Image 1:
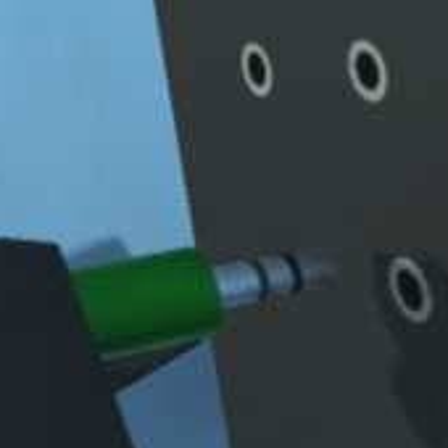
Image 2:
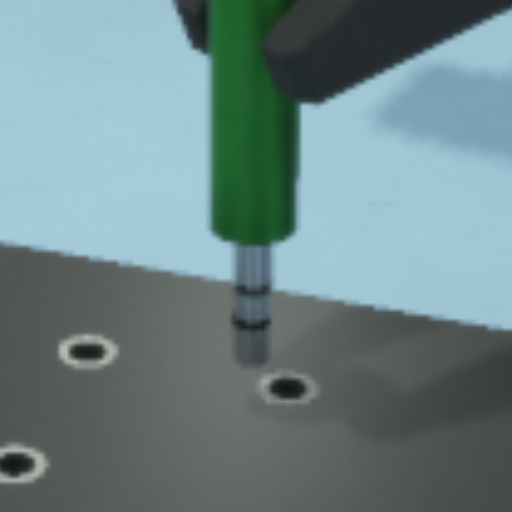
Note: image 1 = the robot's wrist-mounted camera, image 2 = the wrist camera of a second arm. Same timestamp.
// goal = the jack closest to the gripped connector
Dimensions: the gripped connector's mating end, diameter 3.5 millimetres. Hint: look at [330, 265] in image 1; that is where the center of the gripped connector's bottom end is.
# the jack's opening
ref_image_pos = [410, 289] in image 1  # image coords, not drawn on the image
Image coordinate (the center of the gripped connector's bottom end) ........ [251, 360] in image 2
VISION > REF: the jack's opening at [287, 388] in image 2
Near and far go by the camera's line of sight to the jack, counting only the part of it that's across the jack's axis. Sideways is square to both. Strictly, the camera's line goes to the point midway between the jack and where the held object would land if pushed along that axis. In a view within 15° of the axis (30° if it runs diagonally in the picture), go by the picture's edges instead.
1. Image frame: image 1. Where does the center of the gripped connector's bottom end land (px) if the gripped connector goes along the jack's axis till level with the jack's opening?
[376, 254]

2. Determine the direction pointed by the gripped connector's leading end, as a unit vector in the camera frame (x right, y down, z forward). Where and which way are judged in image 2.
[0.01, 0.84, 0.54]

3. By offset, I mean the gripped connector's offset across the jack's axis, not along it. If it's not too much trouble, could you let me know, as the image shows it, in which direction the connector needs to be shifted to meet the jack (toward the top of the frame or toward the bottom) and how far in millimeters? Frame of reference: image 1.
Toward the bottom of the frame, 3.6 mm

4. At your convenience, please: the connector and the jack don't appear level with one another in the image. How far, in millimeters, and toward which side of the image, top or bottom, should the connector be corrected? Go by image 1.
Toward the bottom, 3.6 mm

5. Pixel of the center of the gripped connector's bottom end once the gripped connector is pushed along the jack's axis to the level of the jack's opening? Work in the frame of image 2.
[249, 407]

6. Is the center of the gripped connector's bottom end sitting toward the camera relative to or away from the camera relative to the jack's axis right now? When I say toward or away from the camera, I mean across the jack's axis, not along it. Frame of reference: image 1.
away

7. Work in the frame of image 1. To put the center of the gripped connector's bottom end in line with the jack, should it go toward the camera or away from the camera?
toward

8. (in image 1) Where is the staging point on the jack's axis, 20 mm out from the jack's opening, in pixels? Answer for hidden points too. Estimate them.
[219, 336]

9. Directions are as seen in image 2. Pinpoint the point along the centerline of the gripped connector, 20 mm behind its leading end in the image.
[254, 163]

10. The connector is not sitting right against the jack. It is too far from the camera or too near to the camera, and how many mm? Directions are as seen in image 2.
Too near to the camera, by 3.6 mm.

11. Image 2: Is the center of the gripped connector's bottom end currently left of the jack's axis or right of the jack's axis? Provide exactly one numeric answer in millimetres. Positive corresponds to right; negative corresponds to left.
-3.5

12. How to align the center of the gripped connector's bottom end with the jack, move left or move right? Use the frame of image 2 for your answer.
right
